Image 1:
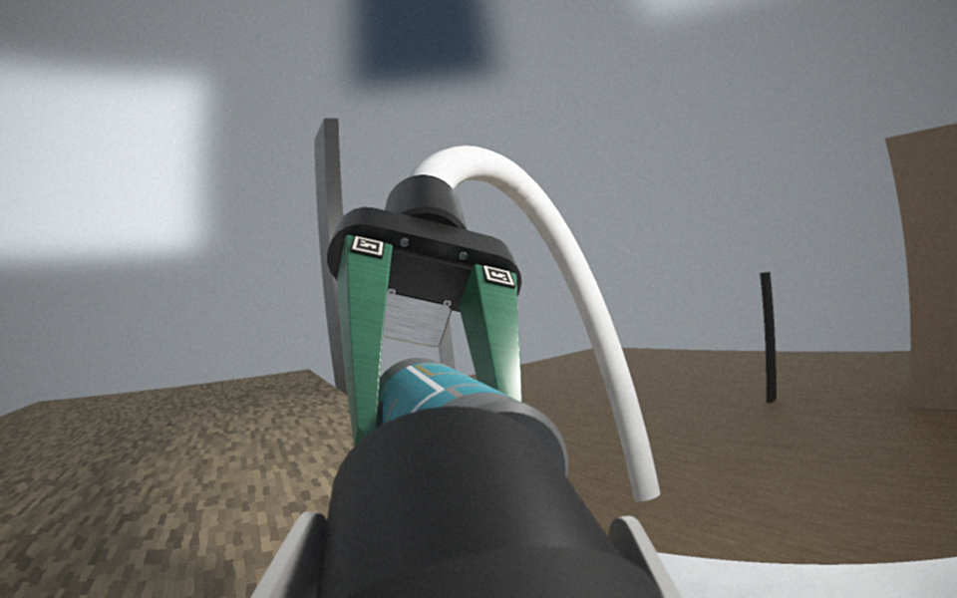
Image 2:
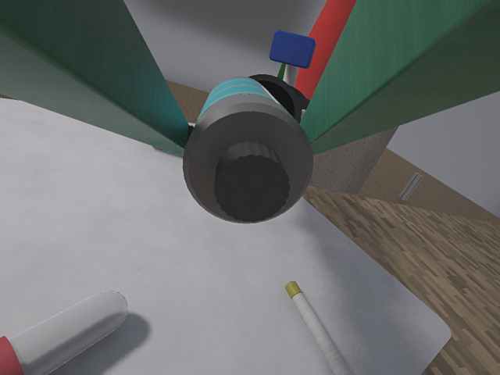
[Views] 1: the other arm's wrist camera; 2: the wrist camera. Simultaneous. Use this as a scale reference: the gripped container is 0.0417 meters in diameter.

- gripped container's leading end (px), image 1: [499, 484]
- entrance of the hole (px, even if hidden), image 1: [447, 509]
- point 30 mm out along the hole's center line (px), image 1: [433, 445]
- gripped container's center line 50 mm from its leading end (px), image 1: [443, 430]
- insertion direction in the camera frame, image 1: [0.19, 0.18, -0.96]
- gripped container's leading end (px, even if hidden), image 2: [239, 112]
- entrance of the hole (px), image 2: [261, 116]
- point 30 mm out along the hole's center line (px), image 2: [261, 116]
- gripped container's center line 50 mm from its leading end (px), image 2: [243, 135]
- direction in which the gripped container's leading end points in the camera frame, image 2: [-0.07, -0.46, 0.89]
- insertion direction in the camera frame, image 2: [0.04, -0.26, 0.97]
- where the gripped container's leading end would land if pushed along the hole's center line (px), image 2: [240, 112]
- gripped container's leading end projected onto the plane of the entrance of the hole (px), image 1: [508, 506]
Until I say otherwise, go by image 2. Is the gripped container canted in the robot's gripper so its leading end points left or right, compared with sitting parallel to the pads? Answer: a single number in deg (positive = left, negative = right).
4
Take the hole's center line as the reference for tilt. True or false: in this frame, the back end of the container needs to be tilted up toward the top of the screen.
True
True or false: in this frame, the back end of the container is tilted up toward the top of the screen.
False
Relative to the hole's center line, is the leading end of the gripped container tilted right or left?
left
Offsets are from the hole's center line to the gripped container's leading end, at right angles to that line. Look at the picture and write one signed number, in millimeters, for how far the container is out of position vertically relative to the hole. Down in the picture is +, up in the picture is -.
-2.6 mm
